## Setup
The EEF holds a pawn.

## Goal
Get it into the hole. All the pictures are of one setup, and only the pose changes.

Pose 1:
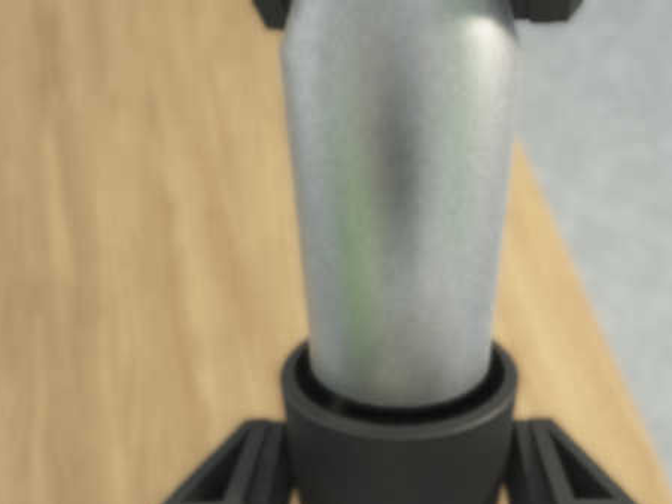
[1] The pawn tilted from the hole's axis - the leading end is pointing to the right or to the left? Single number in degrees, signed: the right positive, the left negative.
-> 0

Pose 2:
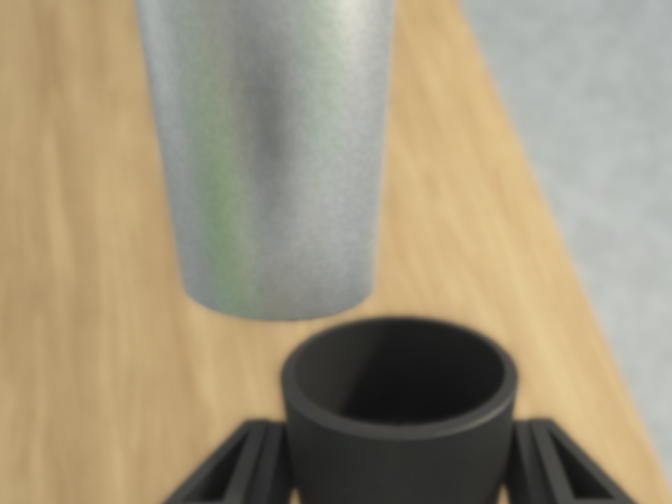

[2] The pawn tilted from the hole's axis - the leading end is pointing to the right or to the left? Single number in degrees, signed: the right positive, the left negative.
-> -5

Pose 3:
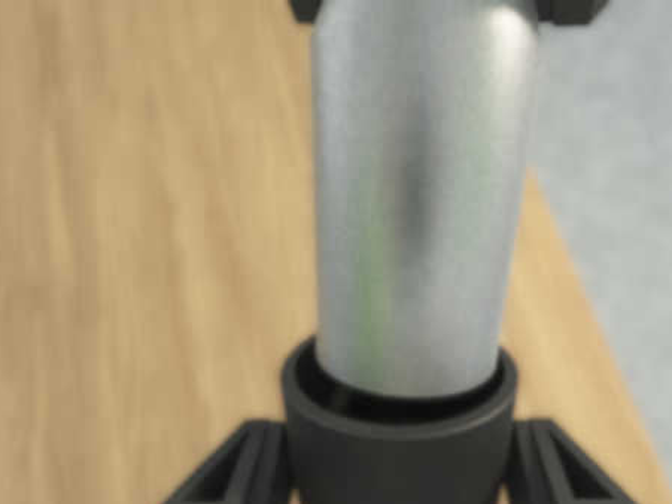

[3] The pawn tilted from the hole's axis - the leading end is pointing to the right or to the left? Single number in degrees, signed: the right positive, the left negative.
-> -3

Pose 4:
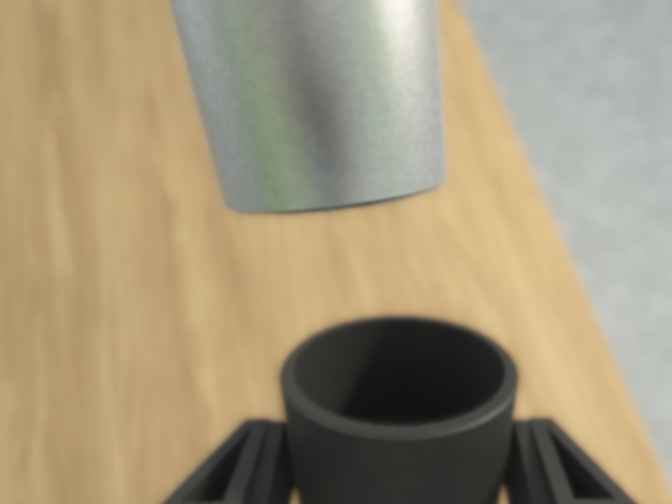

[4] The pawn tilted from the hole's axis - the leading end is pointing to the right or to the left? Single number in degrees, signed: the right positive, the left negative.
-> 6

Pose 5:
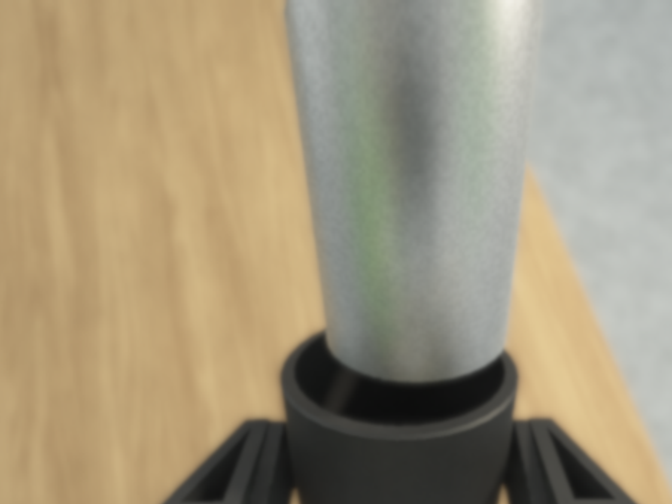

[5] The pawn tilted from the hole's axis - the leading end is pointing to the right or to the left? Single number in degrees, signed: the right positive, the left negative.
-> 2

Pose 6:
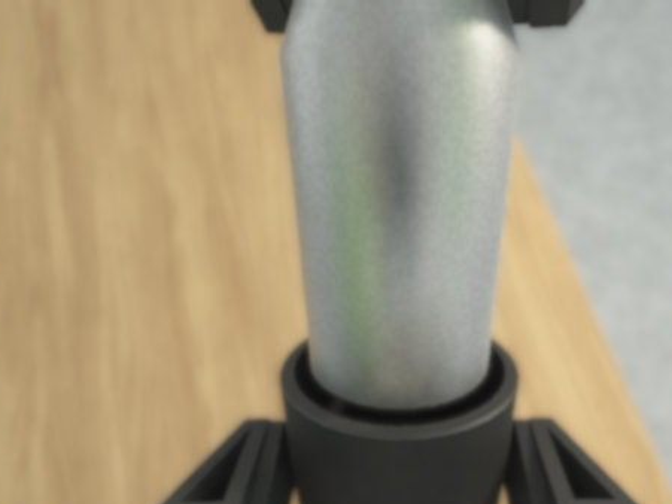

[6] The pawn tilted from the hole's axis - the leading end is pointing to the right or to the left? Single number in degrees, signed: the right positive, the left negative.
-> 0
